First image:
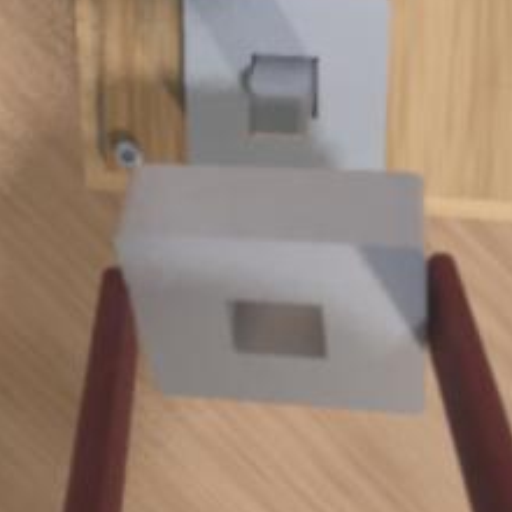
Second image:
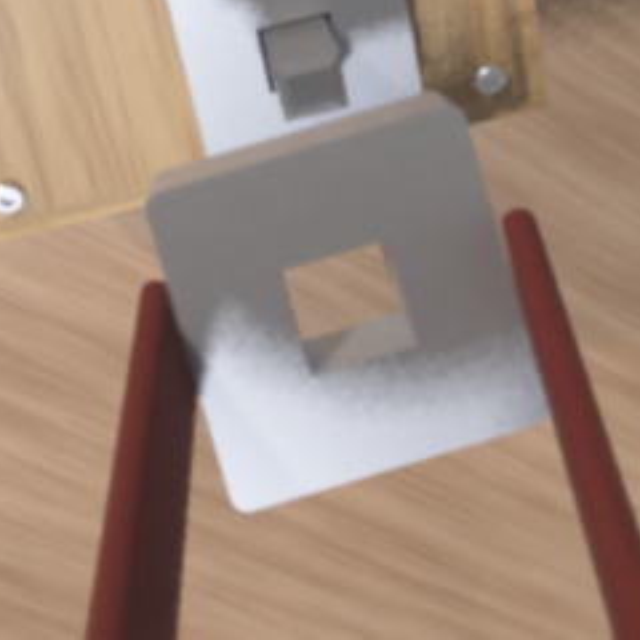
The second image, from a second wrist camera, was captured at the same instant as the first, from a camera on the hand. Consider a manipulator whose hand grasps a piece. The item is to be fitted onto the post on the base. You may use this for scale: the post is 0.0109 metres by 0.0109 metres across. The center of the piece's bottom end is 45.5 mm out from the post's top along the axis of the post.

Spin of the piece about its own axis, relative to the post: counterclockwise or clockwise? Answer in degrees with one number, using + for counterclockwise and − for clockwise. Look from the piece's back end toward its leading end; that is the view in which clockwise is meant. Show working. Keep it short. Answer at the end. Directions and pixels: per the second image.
Across its leading end, its midline runs from (188, 322) to (484, 234)
Matched to the post, that would run from (186, 314) to (486, 241)
So it's rolled about 3° counterclockwise
=> 3

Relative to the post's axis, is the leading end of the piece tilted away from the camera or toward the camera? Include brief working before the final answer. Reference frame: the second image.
Leading end at (336, 278)
10 mm back along its center line: (346, 303)
If it were straight, that would be at (353, 331)
The difference has a component of 24.7 px toward the camera
At about 6.65 px/mm, that's 24.7 / 6.65 = 3.7 mm
Its back end leans asin(3.7 / 10) = 22° that way, so its leading end points away from the camera
=> away
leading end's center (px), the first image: (284, 255)
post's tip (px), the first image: (277, 115)
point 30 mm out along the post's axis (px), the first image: (258, 196)
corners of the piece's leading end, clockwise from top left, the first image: (129, 161), (424, 170), (424, 341), (170, 324)
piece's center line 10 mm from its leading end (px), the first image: (278, 316)
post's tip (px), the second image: (313, 91)
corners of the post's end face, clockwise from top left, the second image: (286, 77), (332, 65), (340, 106), (294, 117)
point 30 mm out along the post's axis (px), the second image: (353, 199)
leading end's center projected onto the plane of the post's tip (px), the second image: (280, 97)
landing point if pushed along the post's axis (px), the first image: (307, 119)
